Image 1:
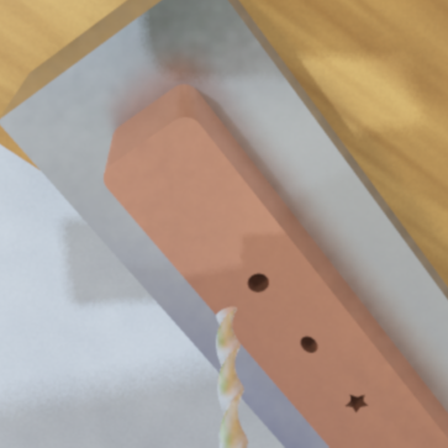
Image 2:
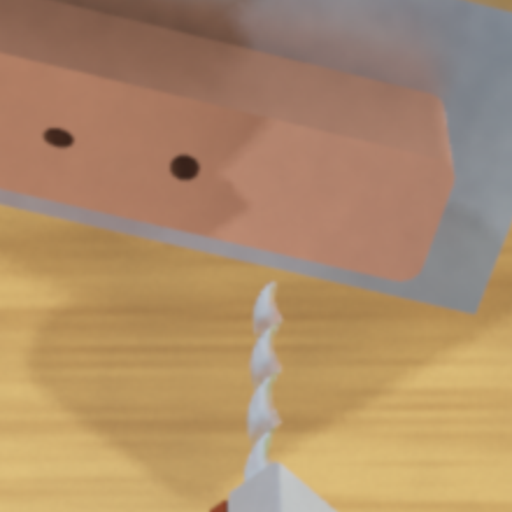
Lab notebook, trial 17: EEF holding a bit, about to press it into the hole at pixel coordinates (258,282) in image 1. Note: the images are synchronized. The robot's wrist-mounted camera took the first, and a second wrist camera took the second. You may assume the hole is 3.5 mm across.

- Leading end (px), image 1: (226, 312)
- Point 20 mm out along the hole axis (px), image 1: (274, 368)
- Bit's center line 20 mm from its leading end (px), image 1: (233, 430)
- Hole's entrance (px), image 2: (184, 167)
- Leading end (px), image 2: (268, 292)
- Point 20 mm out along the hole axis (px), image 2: (164, 270)
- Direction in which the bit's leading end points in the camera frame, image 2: [0.00, -0.42, 0.91]
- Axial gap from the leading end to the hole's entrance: 19.9 mm
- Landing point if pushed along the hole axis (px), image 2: (276, 188)
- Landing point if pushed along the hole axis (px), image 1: (218, 235)

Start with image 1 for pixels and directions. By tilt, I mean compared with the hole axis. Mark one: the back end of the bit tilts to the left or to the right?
left

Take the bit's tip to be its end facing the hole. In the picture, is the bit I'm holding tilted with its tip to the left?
No

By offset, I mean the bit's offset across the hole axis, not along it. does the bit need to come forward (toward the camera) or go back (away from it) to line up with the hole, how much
back, 9.6 mm

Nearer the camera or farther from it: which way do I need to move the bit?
Farther from it.
